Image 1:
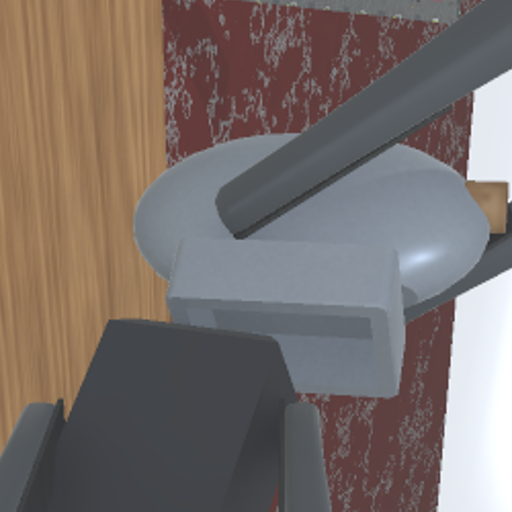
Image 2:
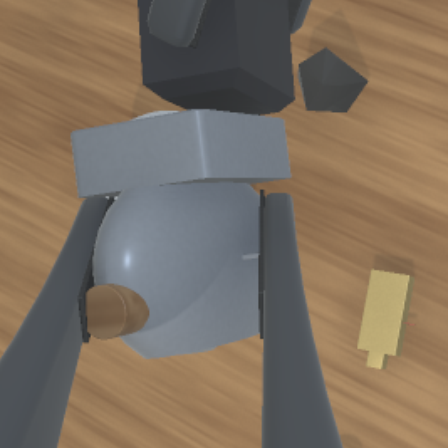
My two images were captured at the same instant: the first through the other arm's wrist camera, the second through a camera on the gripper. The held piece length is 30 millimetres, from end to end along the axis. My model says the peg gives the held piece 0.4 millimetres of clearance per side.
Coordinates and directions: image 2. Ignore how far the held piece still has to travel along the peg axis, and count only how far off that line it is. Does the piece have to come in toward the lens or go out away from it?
out

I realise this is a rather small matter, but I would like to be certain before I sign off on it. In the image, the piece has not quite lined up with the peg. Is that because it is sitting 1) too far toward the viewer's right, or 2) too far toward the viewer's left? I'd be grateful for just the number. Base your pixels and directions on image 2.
2

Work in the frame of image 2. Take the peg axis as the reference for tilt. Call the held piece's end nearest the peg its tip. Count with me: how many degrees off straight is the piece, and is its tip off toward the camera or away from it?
7 degrees, toward the camera.

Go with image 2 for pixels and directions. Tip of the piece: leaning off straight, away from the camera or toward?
Toward

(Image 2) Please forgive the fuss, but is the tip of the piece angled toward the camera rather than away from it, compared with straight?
Yes

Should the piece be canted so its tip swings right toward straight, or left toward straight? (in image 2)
Right

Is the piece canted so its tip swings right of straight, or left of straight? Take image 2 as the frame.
Left

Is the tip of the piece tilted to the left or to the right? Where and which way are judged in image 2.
The tip is tilted to the left.
